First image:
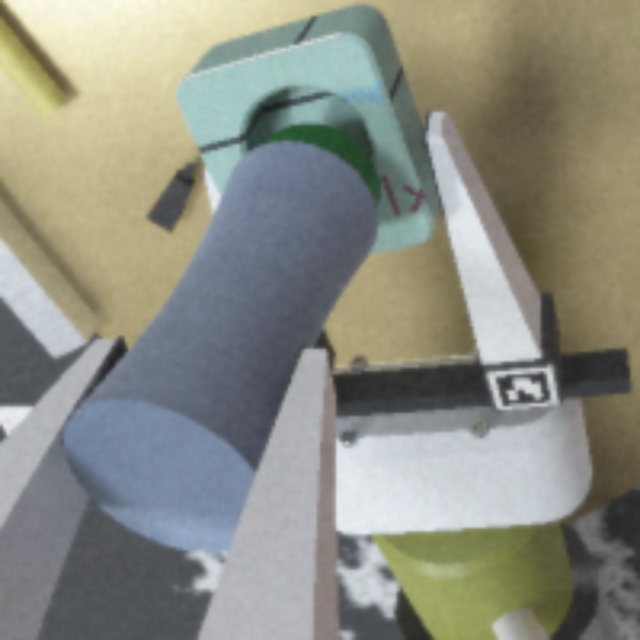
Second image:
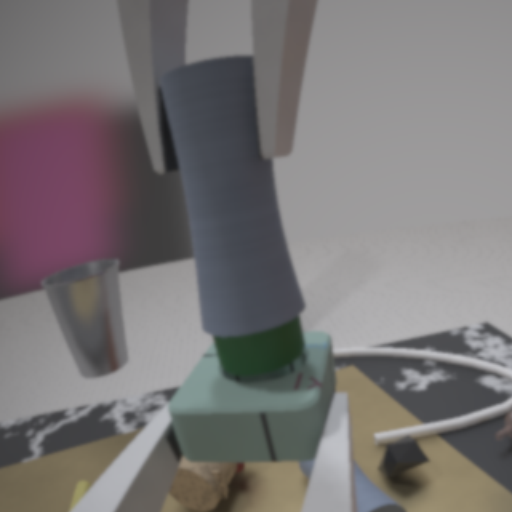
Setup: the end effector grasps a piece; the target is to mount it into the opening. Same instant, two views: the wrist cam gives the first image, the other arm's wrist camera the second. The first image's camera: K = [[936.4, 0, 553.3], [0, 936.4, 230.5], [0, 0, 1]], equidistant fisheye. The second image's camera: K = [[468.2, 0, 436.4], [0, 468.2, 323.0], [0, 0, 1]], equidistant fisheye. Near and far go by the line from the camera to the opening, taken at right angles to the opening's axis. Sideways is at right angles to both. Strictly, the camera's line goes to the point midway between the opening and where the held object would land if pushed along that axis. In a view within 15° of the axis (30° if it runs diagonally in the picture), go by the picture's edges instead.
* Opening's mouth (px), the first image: (306, 149)
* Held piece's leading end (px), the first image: (318, 178)
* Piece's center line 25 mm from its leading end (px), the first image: (277, 256)
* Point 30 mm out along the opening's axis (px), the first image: (263, 238)
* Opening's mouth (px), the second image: (263, 360)
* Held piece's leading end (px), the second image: (262, 355)
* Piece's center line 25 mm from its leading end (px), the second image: (243, 266)
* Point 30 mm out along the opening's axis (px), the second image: (246, 256)
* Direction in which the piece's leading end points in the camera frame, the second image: [0.08, 0.93, 0.37]
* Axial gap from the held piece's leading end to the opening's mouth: 0.004 m
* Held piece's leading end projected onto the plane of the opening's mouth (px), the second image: (265, 367)
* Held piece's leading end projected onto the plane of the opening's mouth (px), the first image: (323, 169)
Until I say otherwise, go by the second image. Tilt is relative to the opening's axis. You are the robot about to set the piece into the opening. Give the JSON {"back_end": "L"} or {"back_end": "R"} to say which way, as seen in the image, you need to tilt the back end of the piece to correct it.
{"back_end": "R"}
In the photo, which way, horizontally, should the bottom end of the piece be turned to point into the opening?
Left
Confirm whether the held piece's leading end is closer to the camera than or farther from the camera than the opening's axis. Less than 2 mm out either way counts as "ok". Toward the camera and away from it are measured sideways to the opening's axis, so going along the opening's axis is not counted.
Closer
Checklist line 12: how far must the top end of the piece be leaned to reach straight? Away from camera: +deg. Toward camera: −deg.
-2°
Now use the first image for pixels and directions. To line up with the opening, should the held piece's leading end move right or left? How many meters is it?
0.004 m left
